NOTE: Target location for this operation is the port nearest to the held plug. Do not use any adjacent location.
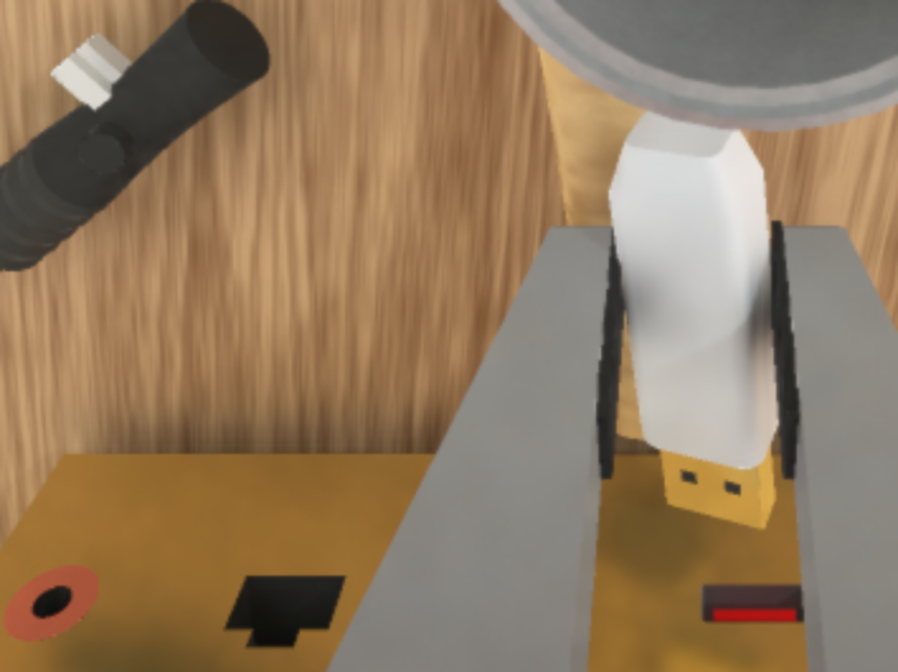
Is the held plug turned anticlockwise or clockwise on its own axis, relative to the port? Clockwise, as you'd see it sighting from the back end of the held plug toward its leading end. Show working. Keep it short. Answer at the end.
Across its leading end, its midline runs from (673, 489) to (770, 514)
Matched to the port, that would run from (670, 505) to (772, 498)
So it's rolled about 21° clockwise
Answer: Clockwise
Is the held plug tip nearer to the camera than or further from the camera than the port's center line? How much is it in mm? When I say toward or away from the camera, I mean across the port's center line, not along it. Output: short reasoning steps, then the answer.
Leading end at (721, 502), port at (754, 602)
Gap along the axis ≈ 12.0 mm
Pushed straight in, it lands at (720, 578)
Its miss has a component of 22.7 px further from the camera
Scale that way ≈ 7.43 px/mm
Offset = 22.7 / 7.43 = 3.1 mm
Answer: Further, 3.1 mm
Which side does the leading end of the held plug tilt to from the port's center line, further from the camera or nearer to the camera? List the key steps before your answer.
If it were straight, the held plug would be seen about 43° from end-on
It's seen about 40° from end-on
Its back end leans 43 - 40 = 3° nearer to the camera, so its leading end points further from the camera
Answer: Further
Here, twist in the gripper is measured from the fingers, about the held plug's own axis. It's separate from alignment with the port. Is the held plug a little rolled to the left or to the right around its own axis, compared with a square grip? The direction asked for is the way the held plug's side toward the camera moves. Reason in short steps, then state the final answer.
Across its leading end, its midline runs from (673, 489) to (770, 514)
Square in the fingers, that would run from (670, 505) to (772, 498)
So it's rolled about 21° to the left
Answer: Left
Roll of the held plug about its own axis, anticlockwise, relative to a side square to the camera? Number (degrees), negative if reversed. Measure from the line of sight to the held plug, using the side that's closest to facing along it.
-25
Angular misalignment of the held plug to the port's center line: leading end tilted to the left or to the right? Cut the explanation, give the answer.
Right
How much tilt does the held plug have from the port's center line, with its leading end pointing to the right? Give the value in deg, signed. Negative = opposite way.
+5
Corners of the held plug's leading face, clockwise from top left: (680, 474), (776, 498), (764, 531), (666, 505)
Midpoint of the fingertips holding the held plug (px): (697, 251)
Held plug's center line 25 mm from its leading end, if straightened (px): (723, 326)
